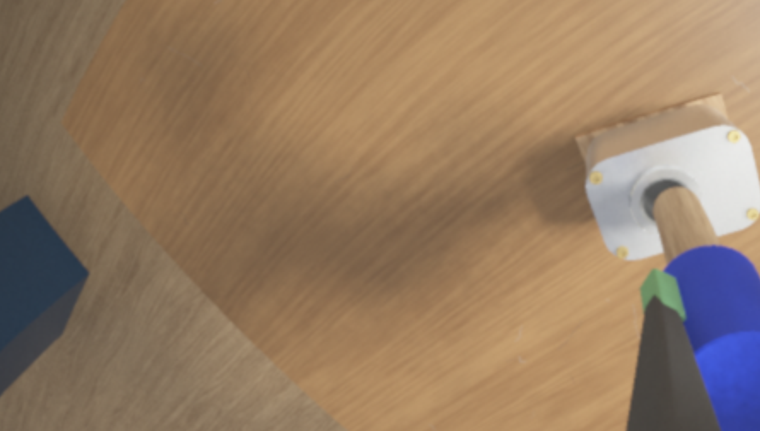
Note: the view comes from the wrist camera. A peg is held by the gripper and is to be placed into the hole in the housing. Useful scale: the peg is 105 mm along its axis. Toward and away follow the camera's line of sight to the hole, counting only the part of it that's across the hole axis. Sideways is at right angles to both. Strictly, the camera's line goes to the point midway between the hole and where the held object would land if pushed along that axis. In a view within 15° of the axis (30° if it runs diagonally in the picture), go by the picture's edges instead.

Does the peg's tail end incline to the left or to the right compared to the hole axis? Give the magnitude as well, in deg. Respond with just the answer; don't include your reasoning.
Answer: 0.0°
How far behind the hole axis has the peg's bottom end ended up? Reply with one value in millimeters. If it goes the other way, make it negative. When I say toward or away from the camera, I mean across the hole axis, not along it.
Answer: -0.1
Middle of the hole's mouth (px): (666, 203)
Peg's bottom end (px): (677, 210)
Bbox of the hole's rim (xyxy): [642, 180, 690, 225]
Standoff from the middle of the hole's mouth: 10.5 mm
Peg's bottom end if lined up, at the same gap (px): (669, 213)
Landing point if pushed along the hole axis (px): (673, 200)
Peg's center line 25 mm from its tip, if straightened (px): (687, 237)
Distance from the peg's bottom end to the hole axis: 3.0 mm
